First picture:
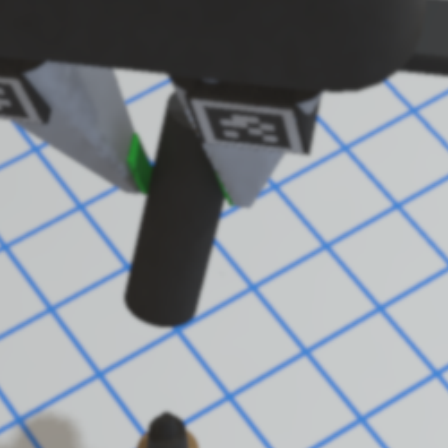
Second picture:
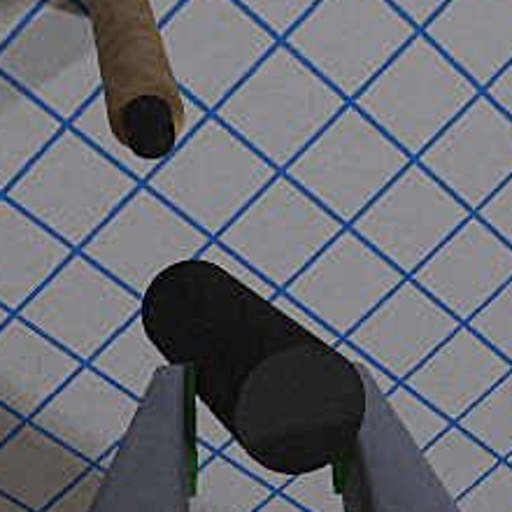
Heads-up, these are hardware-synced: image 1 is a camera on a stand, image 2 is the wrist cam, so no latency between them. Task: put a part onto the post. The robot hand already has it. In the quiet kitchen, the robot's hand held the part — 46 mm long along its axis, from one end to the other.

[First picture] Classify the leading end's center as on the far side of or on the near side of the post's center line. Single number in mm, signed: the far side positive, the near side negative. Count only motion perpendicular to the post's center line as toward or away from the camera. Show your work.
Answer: The first picture: leading end at (160, 303), post at (166, 416)
The second picture: leading end at (191, 309), post at (155, 152)
Let g be the gap along the axis, d the offset away from the first picture's camera, and s the offset to the right in the first picture
s ≈ -0.6 mm
In the first picture it looks 21.5 mm out along the axis: 0.49 g + 0.87 d = 21.5
In the second picture it looks 22.4 mm out along the axis: 0.43 g - 0.9 d - 0.05 s = 22.4
Solving: g = 47.6 mm, d = -2.1 mm
Answer: -2.1

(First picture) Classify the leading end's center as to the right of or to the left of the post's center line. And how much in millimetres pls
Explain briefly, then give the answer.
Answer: Leading end at (160, 303), post at (166, 416)
Gap along the axis ≈ 47.5 mm
Pushed straight on, it lands at (164, 426)
Its miss has a component of 2.6 px left
Scale that way ≈ 4.72 px/mm
Offset = 2.6 / 4.72 = 0.6 mm
Answer: Left, 0.6 mm

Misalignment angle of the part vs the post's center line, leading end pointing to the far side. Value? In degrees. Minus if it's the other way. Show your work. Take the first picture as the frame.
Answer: Leading end at (160, 303)
30 mm back along its center line: (189, 181)
If it were straight, that would be at (156, 211)
The difference has a component of 35.2 px to the far side
At about 4.49 px/mm, that's 35.2 / 4.49 = 7.8 mm
Its back end leans asin(7.8 / 30) = 15° that way, so its leading end points to the near side
Answer: -15
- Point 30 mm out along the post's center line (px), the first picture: (164, 342)
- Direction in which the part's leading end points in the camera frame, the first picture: [-0.18, 0.77, 0.61]
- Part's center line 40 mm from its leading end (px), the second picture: (283, 393)
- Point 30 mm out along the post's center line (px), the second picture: (176, 235)
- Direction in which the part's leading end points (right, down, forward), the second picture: [-0.21, -0.05, 0.98]
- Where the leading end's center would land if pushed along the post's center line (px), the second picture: (155, 164)

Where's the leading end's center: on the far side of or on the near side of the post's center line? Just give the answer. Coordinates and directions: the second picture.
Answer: Far side

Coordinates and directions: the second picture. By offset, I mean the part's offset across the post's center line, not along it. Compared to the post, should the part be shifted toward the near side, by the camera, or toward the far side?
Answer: Toward the near side, 2.2 mm.
